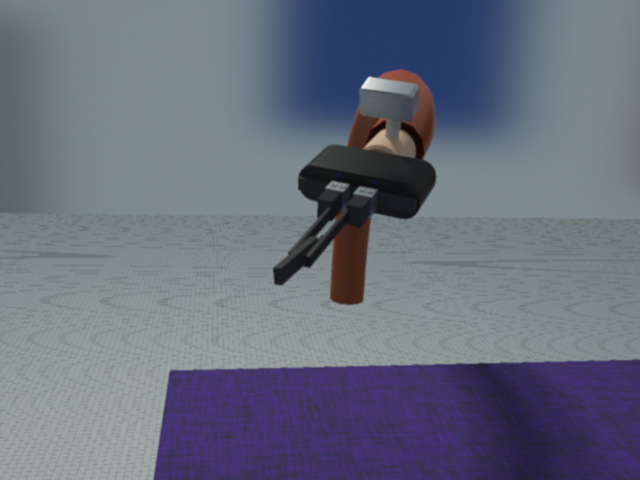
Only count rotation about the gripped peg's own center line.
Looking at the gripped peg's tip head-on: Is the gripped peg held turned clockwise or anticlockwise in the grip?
anticlockwise
